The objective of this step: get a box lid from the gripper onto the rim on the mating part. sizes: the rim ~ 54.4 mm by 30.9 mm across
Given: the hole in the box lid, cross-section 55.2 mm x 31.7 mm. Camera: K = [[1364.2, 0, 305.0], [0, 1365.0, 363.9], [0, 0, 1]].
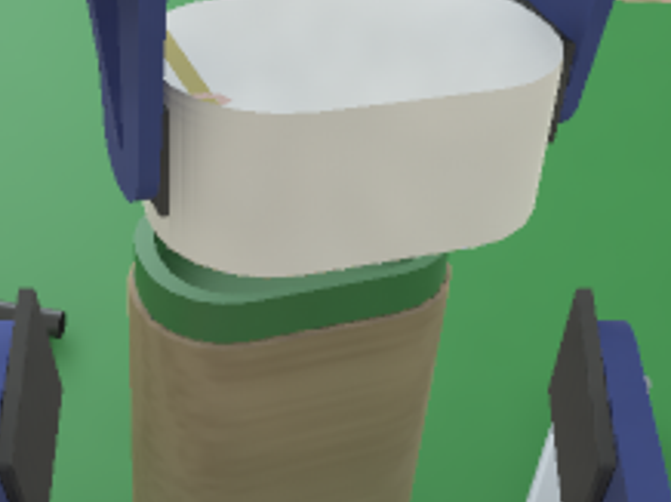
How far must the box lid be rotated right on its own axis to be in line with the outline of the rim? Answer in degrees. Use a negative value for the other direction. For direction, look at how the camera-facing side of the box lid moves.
0
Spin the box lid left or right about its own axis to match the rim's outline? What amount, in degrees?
0°
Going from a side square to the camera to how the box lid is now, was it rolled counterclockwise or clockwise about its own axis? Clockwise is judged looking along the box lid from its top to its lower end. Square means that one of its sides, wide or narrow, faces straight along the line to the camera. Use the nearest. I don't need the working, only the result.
Counterclockwise
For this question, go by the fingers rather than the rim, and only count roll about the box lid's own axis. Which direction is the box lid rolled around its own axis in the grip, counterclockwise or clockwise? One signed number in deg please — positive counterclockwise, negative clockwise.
-2
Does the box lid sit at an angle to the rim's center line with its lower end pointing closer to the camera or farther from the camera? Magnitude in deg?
Closer, 4°
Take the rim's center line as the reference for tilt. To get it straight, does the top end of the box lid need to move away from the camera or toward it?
Toward
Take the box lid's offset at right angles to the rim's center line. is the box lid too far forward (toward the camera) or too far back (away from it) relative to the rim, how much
too far forward, 15 mm
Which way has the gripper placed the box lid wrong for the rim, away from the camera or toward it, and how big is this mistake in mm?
Toward the camera, 15 mm.
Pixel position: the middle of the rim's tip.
[295, 231]
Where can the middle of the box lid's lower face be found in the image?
[341, 197]
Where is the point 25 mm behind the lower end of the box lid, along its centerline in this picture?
[356, 43]
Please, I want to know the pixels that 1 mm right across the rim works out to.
5.9
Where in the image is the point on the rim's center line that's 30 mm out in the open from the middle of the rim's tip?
[308, 74]
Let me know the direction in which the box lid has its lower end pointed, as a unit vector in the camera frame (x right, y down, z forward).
[-0.07, 0.79, 0.61]
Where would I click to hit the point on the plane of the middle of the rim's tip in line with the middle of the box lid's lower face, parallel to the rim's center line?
[331, 289]
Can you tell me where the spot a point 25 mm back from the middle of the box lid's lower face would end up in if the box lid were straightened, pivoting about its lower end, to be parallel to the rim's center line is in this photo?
[357, 50]
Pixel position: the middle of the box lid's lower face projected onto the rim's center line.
[303, 139]
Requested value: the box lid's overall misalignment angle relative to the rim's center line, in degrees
5°
